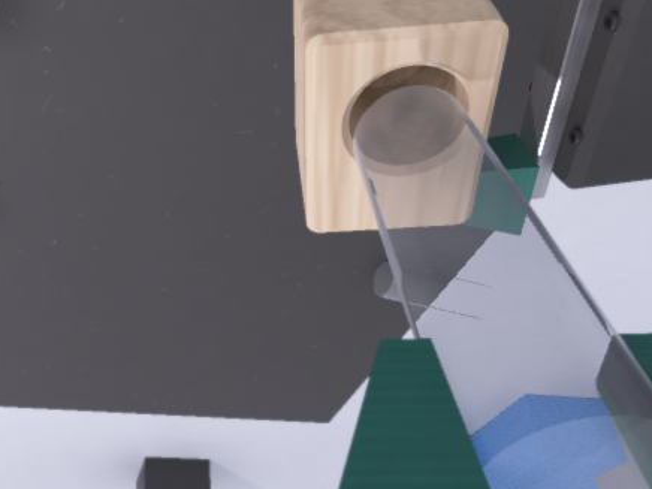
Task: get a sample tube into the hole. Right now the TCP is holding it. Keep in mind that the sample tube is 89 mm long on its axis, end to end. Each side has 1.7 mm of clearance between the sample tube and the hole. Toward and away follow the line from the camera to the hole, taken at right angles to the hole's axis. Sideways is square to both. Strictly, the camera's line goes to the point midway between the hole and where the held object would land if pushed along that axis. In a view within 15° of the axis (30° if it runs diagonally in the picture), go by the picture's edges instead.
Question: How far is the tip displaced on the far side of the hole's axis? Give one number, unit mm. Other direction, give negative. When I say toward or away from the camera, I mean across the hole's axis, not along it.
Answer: -5.6
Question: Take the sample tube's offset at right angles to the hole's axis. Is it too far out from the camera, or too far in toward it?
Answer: Too far in toward the camera, 5.6 mm.
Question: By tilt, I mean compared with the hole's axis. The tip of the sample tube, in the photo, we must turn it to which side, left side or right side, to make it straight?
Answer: right
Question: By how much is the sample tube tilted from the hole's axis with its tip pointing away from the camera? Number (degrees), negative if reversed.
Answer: 7
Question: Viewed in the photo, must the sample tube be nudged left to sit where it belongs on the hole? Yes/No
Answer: No
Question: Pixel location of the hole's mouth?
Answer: x=409, y=122
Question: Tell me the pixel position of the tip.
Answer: x=409, y=137
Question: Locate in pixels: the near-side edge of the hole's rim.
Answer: x=393, y=74
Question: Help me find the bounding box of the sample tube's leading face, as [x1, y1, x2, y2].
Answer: [358, 89, 461, 181]
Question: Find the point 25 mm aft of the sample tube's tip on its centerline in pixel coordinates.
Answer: x=438, y=196
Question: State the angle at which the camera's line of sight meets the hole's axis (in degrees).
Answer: 36
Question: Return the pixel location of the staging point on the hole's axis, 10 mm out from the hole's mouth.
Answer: x=418, y=147
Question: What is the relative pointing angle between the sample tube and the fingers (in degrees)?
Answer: 0
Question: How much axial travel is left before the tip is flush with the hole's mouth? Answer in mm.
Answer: 12.7 mm
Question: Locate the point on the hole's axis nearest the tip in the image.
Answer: x=420, y=154
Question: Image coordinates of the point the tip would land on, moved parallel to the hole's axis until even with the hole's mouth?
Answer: x=398, y=106
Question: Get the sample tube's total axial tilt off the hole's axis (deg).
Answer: 8
